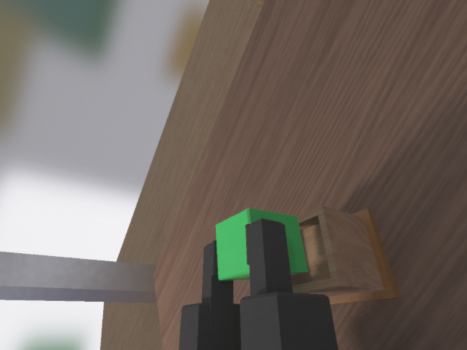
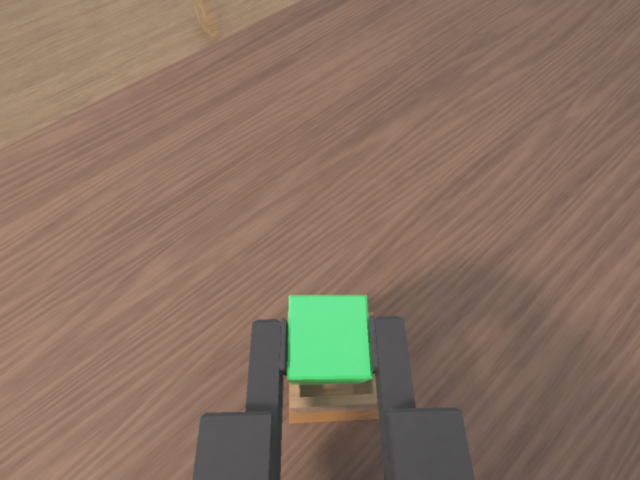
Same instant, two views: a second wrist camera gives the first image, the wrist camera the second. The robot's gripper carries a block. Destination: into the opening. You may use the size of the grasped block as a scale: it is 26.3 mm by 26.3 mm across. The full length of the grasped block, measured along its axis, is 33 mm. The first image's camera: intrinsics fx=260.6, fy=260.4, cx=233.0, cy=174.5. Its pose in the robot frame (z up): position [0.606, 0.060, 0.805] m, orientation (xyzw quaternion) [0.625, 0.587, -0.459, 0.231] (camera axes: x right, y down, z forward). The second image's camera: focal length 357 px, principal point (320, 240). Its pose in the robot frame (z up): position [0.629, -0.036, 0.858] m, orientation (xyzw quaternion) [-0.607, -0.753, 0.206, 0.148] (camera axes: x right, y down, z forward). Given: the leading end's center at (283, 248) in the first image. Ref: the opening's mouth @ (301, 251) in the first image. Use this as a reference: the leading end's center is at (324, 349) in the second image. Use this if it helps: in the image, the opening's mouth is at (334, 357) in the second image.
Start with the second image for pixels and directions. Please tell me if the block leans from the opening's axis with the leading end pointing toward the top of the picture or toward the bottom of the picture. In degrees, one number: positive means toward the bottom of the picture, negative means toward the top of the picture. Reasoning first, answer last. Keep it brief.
Leading end at (324, 349)
30 mm back along its center line: (328, 336)
If it were straight, that would be at (322, 328)
The difference has a component of 7.2 px toward the bottom of the picture
At about 3.03 px/mm, that's 7.2 / 3.03 = 2.4 mm
Its tail end leans asin(2.4 / 30) = 5° that way, so its leading end points toward the top of the picture
Answer: -5
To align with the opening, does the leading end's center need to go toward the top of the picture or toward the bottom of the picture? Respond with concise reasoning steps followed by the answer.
Leading end at (324, 349), opening at (334, 357)
Gap along the axis ≈ 8.2 mm
Pushed straight in, it lands at (324, 353)
Its miss has a component of 3.6 px toward the top of the picture
Scale that way ≈ 2.44 px/mm
Offset = 3.6 / 2.44 = 1.5 mm
Answer: Down
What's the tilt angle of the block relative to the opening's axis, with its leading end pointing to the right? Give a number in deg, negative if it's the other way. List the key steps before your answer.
Leading end at (324, 349)
30 mm back along its center line: (328, 336)
If it were straight, that would be at (322, 328)
The difference has a component of 6.0 px to the right
At about 3.04 px/mm, that's 6.0 / 3.04 = 2.0 mm
Its tail end leans asin(2.0 / 30) = 4° that way, so its leading end points to the left
Answer: -4
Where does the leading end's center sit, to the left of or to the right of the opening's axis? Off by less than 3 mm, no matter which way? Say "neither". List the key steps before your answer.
Leading end at (324, 349), opening at (334, 357)
Gap along the axis ≈ 8.2 mm
Pushed straight in, it lands at (324, 353)
Its miss has a component of 9.6 px to the left
Scale that way ≈ 2.37 px/mm
Offset = 9.6 / 2.37 = 4.1 mm
Answer: Left
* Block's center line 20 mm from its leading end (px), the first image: (254, 246)
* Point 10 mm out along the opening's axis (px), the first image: (286, 249)
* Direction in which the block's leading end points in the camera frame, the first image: [0.80, 0.21, 0.56]
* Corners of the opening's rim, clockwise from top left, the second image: (298, 324), (365, 320), (373, 393), (299, 397)
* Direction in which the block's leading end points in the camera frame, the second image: [-0.04, 0.42, 0.91]
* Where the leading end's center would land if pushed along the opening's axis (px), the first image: (295, 250)
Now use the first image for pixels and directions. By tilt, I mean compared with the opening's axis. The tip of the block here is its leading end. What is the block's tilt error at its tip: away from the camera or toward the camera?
The tip is off by 5° away from the camera.
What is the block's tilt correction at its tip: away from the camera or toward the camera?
The tip needs 5° toward the camera.
